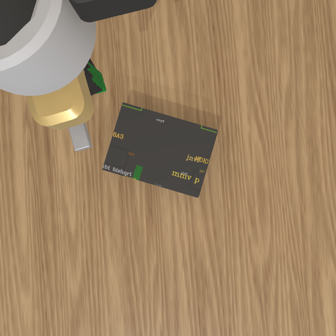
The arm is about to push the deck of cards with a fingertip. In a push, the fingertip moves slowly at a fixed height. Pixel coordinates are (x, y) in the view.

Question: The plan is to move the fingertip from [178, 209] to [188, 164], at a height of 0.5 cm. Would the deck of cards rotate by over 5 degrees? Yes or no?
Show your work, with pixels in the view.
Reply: In the view, it goes mostly up.
The center of mass is at [161, 150].
The push's line passes right of the center of mass.
Pushing up, right of the center of mass, turns it counterclockwise.
Answer: Yes
